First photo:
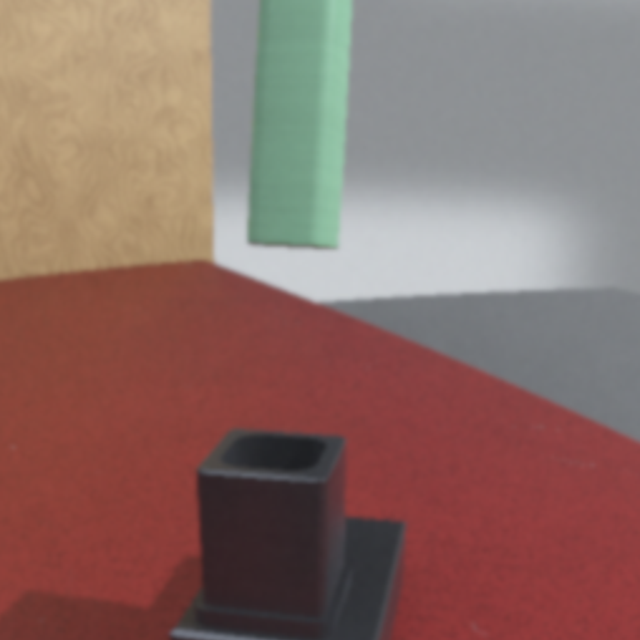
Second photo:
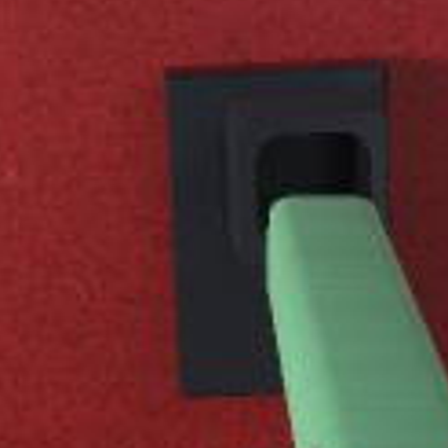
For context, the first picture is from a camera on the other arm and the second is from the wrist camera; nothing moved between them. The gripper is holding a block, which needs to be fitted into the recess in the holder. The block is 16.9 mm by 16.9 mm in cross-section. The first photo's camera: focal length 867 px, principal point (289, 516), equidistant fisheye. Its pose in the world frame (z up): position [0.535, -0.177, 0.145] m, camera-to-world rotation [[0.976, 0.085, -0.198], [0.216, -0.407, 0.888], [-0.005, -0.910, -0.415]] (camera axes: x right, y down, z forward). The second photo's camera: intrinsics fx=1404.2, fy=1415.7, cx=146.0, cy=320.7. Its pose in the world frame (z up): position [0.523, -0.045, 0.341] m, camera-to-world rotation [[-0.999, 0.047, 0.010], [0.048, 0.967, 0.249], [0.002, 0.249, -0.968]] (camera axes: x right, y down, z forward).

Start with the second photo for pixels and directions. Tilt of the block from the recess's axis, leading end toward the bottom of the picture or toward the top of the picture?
up
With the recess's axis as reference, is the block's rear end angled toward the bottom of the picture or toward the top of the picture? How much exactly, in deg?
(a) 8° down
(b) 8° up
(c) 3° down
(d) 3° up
a
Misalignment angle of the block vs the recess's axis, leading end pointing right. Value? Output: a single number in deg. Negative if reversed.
1
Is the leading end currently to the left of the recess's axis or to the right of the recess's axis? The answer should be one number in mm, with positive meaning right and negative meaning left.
-4
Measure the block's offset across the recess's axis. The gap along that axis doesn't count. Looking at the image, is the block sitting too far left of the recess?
Yes
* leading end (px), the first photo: (293, 247)
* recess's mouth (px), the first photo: (274, 451)
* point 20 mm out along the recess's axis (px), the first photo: (273, 364)
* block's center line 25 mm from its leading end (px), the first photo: (299, 129)
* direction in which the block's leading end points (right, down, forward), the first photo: [-0.05, 0.96, 0.29]
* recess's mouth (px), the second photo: (313, 190)
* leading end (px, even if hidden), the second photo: (321, 247)
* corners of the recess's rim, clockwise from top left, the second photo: (254, 135), (370, 130), (371, 245), (257, 250)
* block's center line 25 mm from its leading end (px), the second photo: (338, 308)
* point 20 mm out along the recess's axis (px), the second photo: (327, 209)
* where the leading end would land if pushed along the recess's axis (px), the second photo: (291, 199)
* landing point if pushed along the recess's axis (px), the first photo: (294, 450)
